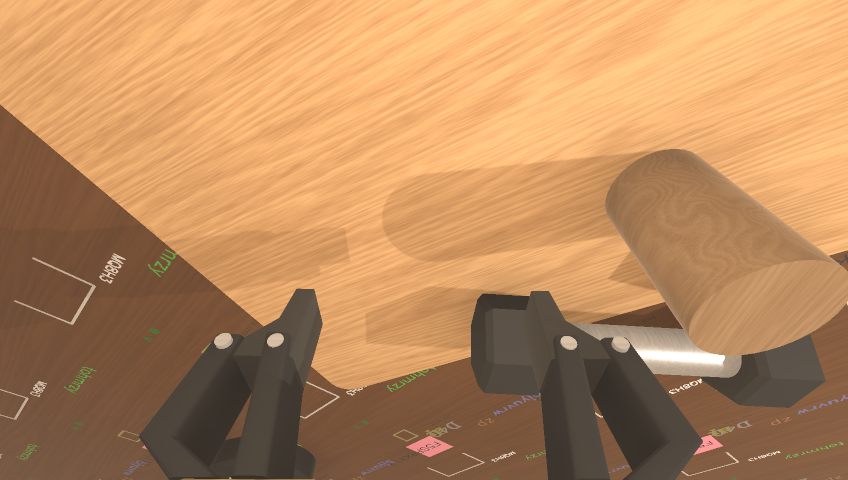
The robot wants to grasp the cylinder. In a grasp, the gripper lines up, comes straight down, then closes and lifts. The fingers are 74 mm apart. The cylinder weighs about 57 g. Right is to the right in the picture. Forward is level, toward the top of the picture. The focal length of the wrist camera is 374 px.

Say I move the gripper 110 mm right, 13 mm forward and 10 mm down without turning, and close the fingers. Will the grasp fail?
No

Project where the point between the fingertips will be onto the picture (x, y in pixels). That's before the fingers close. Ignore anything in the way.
(732, 264)

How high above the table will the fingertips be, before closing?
43 mm

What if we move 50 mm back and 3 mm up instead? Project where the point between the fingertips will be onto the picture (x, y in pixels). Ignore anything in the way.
(422, 391)

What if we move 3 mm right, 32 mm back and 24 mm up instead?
(429, 417)
